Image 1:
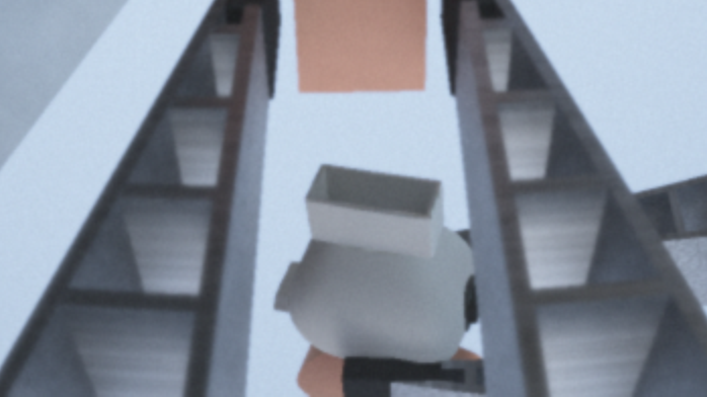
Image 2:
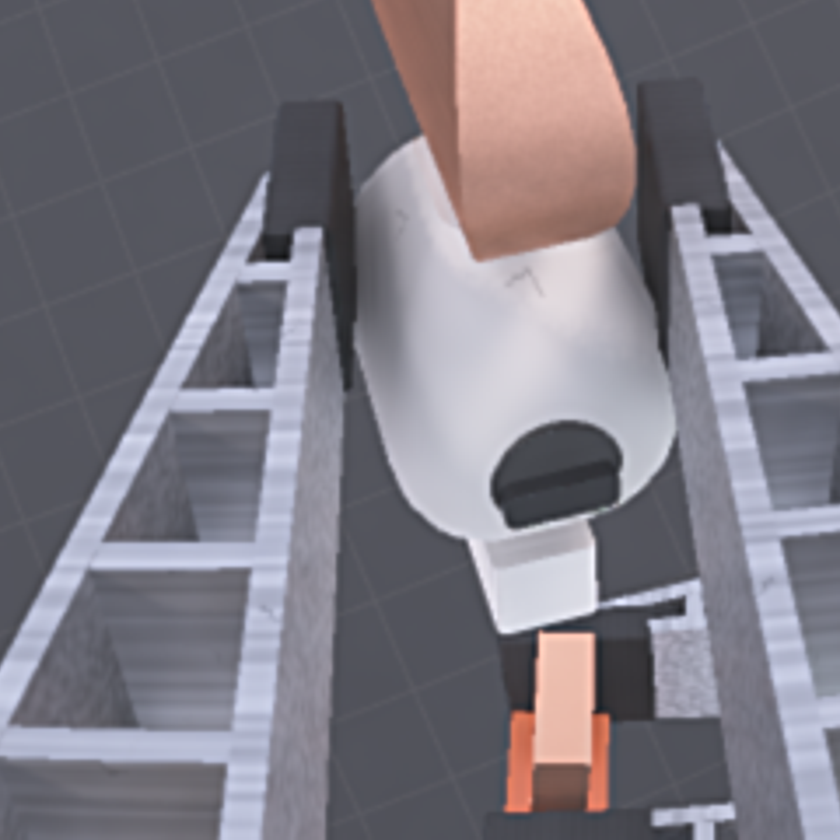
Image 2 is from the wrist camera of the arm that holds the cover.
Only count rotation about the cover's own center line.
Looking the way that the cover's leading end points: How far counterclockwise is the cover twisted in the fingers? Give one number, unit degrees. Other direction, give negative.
13

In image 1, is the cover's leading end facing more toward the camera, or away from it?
Toward

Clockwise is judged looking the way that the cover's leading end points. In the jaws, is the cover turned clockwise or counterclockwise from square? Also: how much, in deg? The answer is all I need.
Counterclockwise, 13°
